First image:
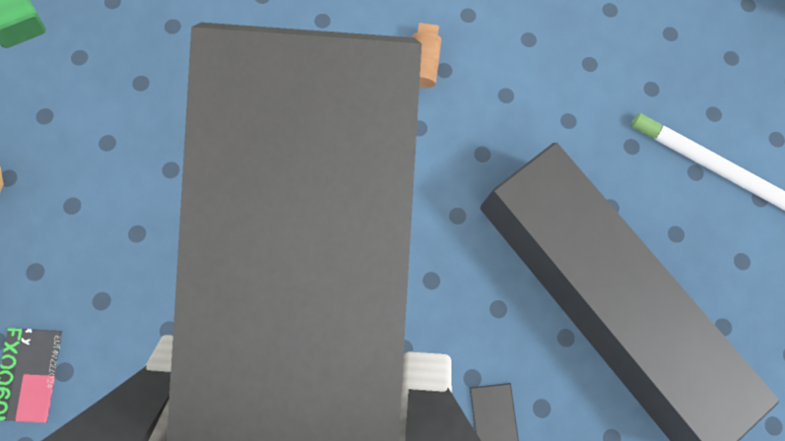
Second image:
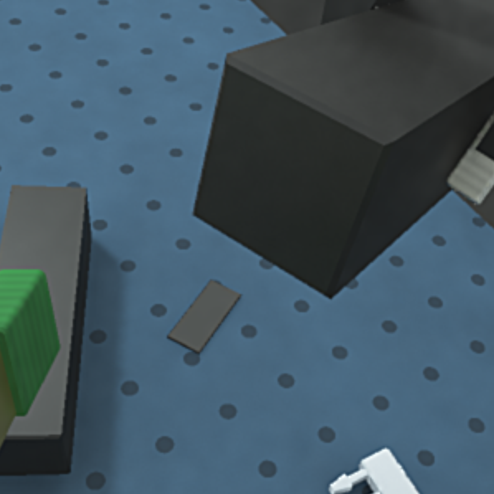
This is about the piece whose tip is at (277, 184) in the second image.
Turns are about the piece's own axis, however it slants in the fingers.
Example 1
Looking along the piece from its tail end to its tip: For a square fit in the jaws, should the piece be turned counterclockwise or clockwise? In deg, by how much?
Counterclockwise, 6°
